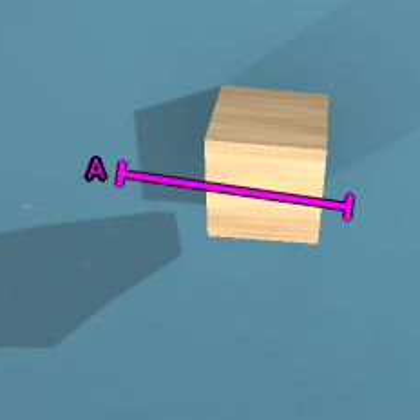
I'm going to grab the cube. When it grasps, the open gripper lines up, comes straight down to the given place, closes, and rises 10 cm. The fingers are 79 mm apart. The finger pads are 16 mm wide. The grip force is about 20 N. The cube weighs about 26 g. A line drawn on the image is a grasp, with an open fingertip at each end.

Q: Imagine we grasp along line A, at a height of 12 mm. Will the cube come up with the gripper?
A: Yes.
